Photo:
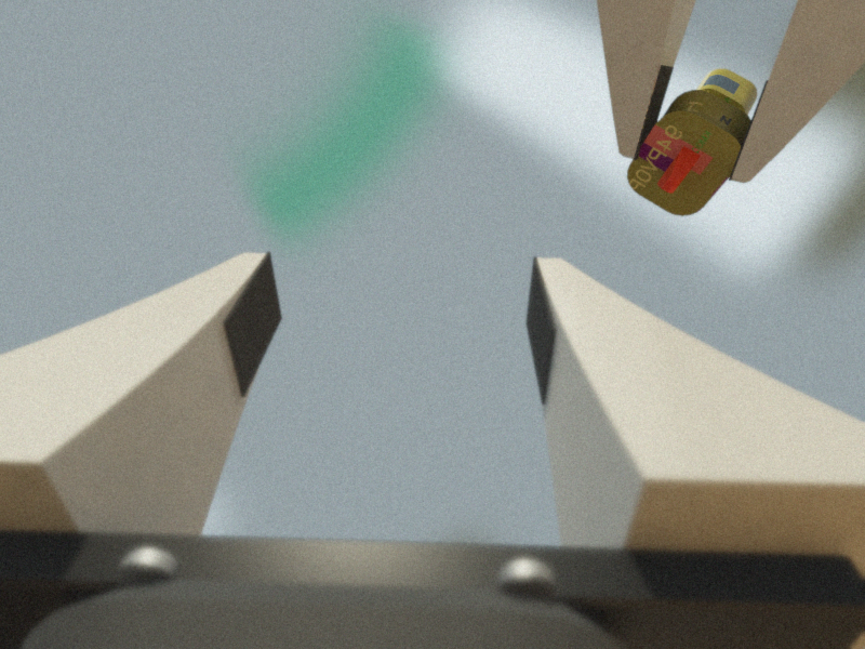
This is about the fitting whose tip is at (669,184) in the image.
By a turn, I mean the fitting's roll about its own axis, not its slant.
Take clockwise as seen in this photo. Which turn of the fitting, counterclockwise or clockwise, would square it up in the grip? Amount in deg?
20° counterclockwise
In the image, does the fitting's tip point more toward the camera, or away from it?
Toward
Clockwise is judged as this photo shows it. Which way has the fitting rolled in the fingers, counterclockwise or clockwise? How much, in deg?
20° clockwise
